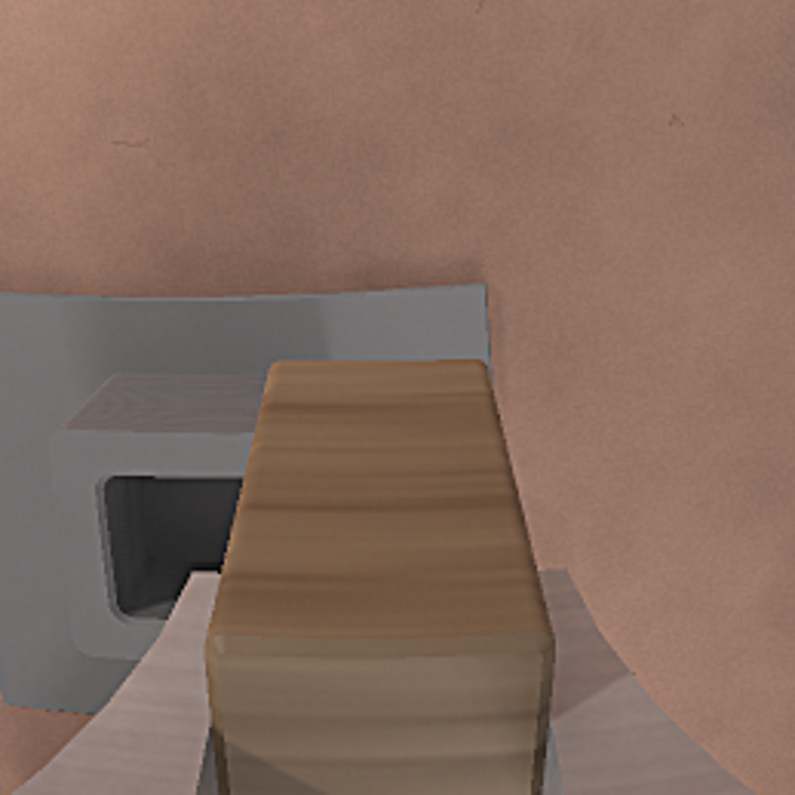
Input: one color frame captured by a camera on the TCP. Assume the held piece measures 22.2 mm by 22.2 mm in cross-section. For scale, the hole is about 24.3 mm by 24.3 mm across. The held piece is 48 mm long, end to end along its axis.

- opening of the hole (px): (192, 553)
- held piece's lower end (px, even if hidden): (379, 447)
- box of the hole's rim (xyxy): [100, 476, 285, 624]
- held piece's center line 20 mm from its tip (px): (379, 550)
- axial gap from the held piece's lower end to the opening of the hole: 34.0 mm
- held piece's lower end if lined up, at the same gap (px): (141, 665)
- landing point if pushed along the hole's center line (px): (381, 368)

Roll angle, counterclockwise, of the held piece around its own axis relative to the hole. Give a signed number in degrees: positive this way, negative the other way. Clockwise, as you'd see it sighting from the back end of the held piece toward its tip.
-3

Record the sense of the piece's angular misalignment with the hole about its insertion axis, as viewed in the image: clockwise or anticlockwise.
clockwise

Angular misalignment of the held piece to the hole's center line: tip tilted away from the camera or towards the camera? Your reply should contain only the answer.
towards

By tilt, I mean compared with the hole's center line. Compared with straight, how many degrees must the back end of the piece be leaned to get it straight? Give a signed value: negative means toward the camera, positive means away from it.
-10°

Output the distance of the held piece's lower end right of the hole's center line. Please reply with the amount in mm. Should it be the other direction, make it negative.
17.8

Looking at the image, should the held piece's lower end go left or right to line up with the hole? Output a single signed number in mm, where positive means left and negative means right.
17.8

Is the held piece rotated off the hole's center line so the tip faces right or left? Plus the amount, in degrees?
3° left

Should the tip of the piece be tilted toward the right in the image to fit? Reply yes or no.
yes

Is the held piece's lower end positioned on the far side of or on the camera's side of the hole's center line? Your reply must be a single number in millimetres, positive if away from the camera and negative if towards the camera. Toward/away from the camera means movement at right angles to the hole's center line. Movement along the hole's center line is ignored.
-35.7

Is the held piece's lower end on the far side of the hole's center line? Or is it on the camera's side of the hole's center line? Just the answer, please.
camera's side
